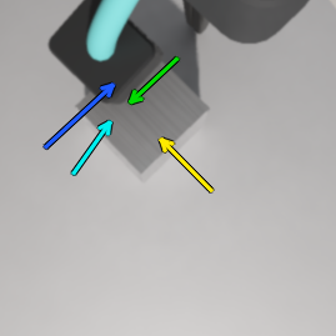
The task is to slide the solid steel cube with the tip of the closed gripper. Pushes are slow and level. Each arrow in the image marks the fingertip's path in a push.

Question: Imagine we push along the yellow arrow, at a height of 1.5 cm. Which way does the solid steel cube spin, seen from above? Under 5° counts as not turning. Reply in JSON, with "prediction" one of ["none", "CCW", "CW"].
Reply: {"prediction": "none"}
